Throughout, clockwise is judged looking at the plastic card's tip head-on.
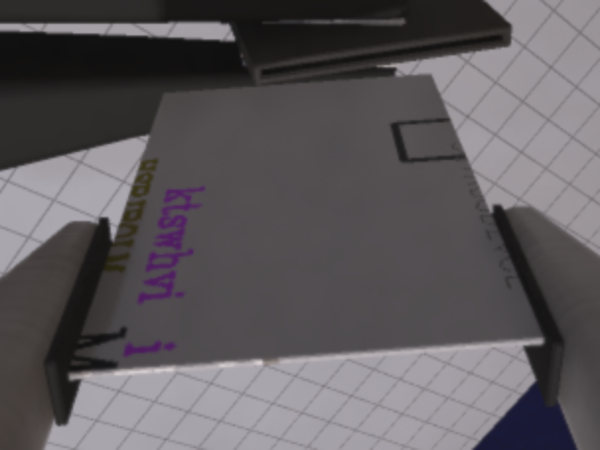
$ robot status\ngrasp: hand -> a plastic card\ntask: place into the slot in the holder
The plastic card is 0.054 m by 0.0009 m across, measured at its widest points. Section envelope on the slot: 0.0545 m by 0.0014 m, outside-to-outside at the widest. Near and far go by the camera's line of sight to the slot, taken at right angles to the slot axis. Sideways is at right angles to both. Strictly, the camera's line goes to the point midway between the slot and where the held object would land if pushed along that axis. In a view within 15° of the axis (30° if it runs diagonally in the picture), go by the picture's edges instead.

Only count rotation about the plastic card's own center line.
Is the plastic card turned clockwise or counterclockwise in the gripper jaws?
Clockwise

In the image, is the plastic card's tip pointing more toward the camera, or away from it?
Away
